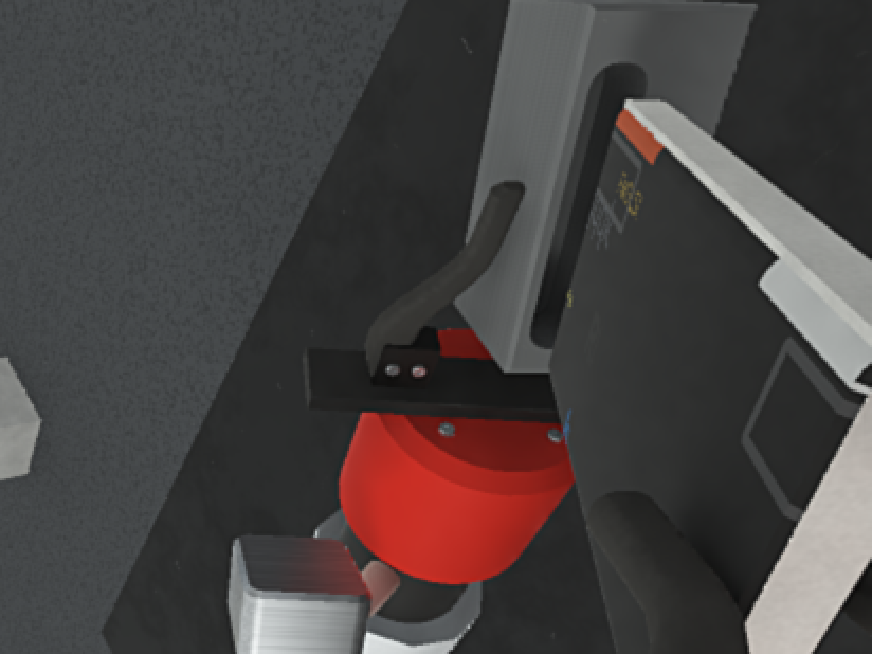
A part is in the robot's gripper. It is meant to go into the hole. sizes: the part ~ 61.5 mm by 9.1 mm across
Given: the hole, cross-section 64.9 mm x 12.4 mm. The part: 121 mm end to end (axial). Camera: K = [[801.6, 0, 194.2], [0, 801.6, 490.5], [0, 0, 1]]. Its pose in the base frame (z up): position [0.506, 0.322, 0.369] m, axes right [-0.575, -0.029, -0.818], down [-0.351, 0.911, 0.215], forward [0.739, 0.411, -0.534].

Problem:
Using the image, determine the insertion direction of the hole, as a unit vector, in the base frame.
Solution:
[0.80, -0.15, -0.58]
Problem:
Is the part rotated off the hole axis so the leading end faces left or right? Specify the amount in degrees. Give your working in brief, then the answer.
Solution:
Leading end at (600, 252)
50 mm back along its center line: (645, 345)
If it were straight, that would be at (721, 339)
The difference has a component of 68.2 px left
At about 5.89 px/mm, that's 68.2 / 5.89 = 11.6 mm
Its rear end leans asin(11.6 / 50) = 13° that way, so its leading end points right
=> right, 13°
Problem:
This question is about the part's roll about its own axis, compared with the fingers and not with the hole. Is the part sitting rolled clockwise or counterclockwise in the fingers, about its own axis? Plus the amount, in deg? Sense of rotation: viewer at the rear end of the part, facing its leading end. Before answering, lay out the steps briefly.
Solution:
Across its leading end, its midline runs from (583, 251) to (617, 254)
Square in the fingers, that would run from (583, 251) to (617, 254)
So it's rolled about 0°
=> 0°
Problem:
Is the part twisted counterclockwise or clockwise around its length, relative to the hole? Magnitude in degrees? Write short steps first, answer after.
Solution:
Across its leading end, its midline runs from (583, 251) to (617, 254)
Matched to the hole, that would run from (583, 251) to (617, 254)
So it's rolled about 0°
=> 0°
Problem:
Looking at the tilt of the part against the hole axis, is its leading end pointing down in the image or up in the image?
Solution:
up
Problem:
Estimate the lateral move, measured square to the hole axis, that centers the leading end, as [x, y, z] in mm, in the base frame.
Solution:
[-0.8, -3.7, -0.1]
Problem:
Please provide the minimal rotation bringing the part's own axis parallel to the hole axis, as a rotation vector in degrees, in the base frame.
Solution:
[0, -13, 3]
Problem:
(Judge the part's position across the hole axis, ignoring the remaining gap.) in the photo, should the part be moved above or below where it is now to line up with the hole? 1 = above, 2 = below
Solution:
1
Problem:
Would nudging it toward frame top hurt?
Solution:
No
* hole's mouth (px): (583, 219)
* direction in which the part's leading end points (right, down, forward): [0.25, -0.56, 0.79]
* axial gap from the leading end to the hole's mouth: 13.8 mm
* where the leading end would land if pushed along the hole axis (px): (576, 235)
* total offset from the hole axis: 3.8 mm
